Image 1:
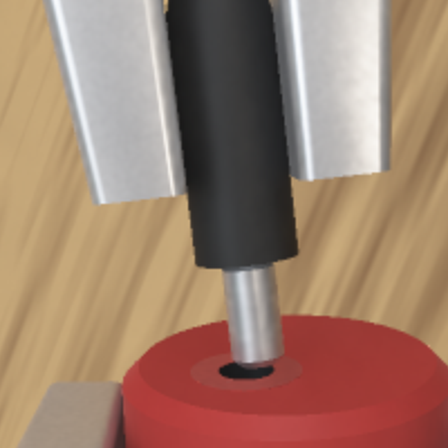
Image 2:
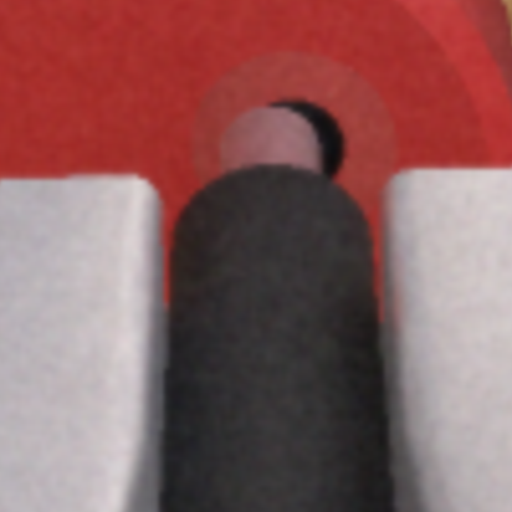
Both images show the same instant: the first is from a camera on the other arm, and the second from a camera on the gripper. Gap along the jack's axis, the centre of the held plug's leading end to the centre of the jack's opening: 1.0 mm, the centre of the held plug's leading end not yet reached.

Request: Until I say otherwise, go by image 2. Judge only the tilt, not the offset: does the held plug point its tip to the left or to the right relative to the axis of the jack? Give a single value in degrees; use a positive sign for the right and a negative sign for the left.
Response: -6
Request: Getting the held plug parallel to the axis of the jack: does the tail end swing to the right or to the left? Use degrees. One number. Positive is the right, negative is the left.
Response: -6
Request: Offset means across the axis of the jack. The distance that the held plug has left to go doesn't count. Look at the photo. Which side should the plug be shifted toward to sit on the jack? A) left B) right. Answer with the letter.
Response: B
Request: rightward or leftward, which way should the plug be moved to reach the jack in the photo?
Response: rightward
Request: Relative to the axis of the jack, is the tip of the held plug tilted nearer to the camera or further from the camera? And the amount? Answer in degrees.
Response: nearer, 6°
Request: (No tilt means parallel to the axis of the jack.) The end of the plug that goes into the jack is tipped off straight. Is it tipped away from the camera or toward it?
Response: toward
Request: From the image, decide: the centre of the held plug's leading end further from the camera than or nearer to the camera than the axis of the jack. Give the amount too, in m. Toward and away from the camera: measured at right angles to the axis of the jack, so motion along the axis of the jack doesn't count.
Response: nearer, 0.0005 m
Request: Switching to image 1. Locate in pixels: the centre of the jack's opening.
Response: (246, 370)
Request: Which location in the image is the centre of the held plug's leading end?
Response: (259, 363)
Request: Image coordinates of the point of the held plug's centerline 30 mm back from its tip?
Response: (225, 71)
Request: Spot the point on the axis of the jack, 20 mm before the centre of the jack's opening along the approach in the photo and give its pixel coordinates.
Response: (241, 181)
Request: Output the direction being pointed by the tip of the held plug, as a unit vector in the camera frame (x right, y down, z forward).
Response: [0.11, 0.98, 0.15]
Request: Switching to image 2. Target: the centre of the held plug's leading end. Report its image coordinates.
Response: (269, 141)
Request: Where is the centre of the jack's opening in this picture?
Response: (293, 146)
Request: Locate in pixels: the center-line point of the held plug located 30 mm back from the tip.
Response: (276, 481)
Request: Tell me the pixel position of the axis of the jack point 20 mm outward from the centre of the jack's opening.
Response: (267, 313)
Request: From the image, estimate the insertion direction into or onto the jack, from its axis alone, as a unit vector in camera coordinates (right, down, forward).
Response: [0.05, -0.35, 0.94]
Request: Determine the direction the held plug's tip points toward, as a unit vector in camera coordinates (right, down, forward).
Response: [-0.03, -0.46, 0.89]
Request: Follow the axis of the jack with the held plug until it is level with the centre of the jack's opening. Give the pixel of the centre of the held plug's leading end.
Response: (270, 134)
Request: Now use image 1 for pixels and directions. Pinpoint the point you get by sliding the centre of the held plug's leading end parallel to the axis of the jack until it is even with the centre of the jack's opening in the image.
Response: (259, 372)
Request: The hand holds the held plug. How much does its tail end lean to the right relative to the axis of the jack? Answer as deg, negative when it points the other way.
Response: -5
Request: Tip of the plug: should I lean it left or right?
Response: Left.
